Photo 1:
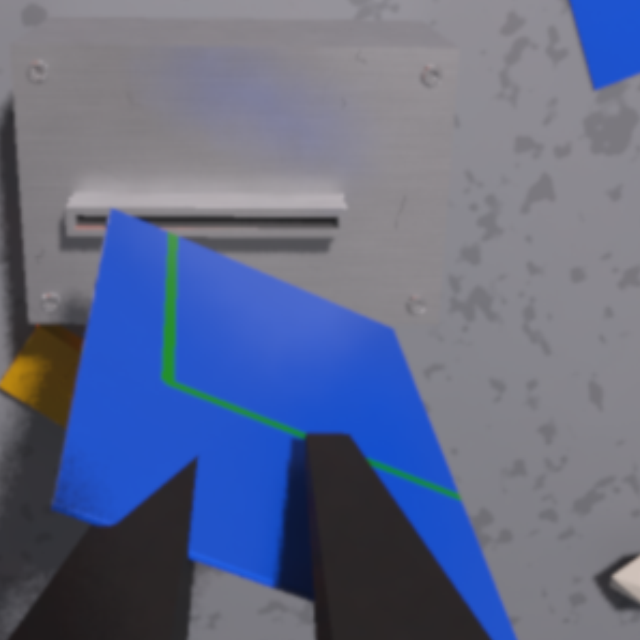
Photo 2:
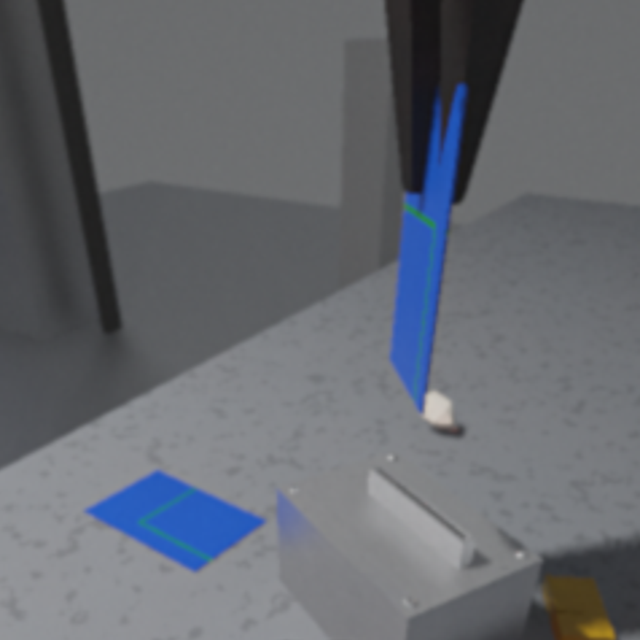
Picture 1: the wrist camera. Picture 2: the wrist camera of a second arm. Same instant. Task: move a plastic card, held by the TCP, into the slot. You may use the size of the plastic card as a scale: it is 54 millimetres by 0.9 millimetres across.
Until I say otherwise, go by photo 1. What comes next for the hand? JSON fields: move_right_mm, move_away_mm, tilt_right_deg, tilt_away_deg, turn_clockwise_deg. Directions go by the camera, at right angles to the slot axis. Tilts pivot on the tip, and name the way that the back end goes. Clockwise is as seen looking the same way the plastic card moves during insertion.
{"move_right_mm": -9.6, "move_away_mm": 4.6, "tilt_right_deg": -3, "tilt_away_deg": -3, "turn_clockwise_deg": -25}
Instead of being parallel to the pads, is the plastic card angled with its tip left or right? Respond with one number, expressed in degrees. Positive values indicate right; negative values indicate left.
-4
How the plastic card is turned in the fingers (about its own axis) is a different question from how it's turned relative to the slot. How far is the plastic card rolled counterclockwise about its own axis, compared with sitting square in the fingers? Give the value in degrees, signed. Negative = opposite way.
-25
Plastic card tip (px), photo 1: (255, 271)
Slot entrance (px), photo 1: (206, 222)
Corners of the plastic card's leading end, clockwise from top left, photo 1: (119, 210), (386, 325), (383, 329), (116, 214)
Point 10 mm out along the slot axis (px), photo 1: (205, 236)
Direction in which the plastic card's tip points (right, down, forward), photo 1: [-0.06, -0.41, 0.91]
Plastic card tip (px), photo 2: (405, 385)
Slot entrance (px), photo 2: (419, 500)
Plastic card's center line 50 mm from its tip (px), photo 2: (423, 228)
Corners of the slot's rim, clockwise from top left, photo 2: (375, 469), (380, 467), (468, 536), (463, 538)
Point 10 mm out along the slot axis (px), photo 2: (421, 478)
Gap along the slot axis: 44 mm
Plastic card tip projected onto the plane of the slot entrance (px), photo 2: (395, 491)
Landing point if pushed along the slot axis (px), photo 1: (253, 203)
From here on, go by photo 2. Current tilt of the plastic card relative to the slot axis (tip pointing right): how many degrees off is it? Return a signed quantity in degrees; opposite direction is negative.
-1
